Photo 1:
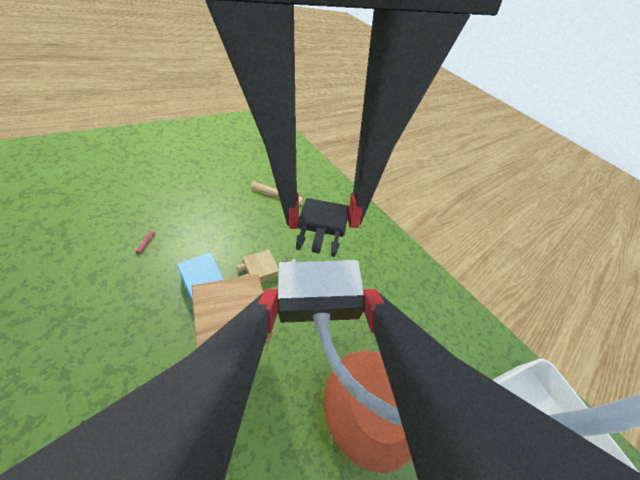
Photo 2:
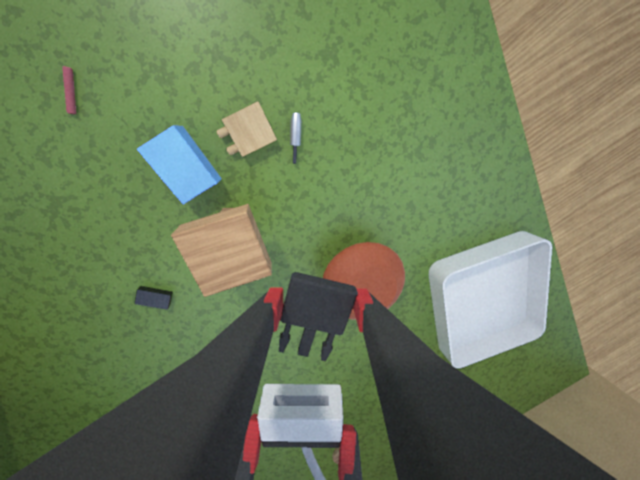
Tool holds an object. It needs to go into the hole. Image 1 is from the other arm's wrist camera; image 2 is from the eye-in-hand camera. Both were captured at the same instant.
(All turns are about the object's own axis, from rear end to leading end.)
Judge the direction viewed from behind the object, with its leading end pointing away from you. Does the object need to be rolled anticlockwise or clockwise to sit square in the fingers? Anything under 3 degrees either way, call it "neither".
neither
